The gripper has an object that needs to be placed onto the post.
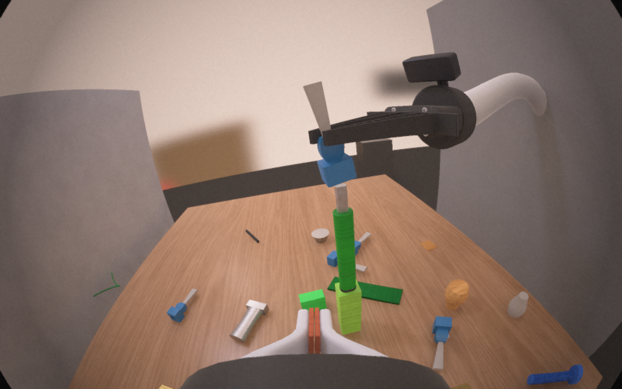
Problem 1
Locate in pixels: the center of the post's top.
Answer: (340, 185)

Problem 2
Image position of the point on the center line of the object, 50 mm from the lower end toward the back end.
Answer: (319, 106)

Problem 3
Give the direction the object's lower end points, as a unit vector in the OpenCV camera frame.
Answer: [0.28, 0.86, 0.42]

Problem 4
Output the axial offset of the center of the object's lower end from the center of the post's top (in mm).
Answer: 9.9 mm

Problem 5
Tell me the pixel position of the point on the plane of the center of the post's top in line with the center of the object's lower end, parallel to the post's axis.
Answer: (340, 192)

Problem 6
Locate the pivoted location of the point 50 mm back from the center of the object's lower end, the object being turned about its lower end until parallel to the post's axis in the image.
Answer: (330, 104)

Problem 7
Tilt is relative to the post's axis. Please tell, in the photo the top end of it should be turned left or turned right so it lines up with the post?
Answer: right

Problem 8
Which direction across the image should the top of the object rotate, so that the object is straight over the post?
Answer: Right

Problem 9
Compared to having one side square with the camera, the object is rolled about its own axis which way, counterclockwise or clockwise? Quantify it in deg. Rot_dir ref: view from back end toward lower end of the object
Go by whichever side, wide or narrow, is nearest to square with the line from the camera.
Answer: Counterclockwise, 13°

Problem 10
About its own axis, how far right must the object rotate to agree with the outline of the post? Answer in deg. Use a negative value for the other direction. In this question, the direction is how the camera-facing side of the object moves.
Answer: -3

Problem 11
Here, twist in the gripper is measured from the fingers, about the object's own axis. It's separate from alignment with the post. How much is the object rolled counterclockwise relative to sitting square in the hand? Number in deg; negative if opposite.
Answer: -22

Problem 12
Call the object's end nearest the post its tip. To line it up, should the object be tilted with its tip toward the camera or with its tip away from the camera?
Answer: Tilt it 5° with its tip toward the camera.

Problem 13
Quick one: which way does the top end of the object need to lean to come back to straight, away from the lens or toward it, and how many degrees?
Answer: Away from the lens, 5°

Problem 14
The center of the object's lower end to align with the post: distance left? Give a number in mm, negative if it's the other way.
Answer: -0.6

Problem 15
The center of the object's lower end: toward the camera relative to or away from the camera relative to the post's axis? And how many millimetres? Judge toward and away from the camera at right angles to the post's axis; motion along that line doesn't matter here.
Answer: Toward, 13.3 mm
